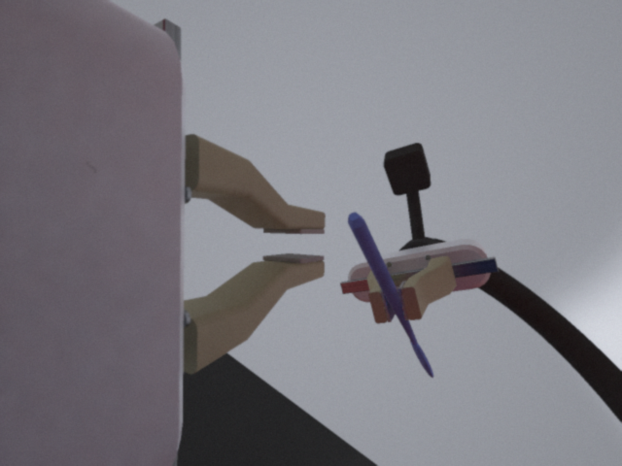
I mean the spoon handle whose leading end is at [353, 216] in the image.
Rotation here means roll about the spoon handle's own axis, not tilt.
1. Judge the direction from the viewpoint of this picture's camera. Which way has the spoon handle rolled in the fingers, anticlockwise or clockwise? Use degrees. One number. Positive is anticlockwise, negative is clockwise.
27
